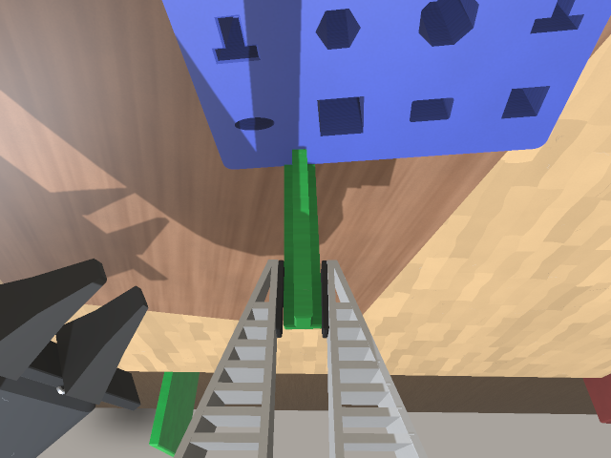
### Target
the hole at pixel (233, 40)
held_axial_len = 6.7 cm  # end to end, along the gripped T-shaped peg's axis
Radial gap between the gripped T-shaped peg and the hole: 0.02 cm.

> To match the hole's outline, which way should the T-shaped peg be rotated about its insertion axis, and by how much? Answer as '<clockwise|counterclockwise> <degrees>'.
counterclockwise 6
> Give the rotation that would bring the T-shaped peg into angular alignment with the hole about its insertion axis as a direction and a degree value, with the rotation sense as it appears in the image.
anticlockwise 6 deg
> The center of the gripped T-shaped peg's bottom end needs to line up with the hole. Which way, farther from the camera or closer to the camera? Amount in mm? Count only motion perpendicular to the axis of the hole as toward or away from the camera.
Closer, 44 mm
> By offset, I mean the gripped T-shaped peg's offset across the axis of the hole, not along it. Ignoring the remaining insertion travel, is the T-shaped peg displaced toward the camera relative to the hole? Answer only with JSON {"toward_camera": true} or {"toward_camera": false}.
{"toward_camera": false}
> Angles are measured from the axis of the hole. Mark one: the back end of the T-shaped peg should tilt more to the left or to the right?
left
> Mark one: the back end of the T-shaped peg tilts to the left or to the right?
right
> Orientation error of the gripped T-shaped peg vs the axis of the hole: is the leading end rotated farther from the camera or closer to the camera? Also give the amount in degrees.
Closer, 5°
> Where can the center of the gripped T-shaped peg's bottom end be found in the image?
x=299, y=158
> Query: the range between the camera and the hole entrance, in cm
13.4 cm
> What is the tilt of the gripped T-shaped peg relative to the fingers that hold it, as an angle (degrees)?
4°
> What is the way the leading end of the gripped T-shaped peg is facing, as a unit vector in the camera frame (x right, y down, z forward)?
[-0.03, -0.86, 0.51]
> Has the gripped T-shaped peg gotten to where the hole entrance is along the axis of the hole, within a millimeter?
Yes
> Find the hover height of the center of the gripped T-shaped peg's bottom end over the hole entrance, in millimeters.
1 mm
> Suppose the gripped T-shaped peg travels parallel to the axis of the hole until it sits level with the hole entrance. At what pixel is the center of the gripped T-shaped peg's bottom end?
x=299, y=157
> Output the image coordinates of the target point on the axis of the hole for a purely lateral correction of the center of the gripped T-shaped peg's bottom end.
x=232, y=41
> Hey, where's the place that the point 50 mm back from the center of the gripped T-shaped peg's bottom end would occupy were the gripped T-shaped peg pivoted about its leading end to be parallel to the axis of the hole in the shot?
x=296, y=267
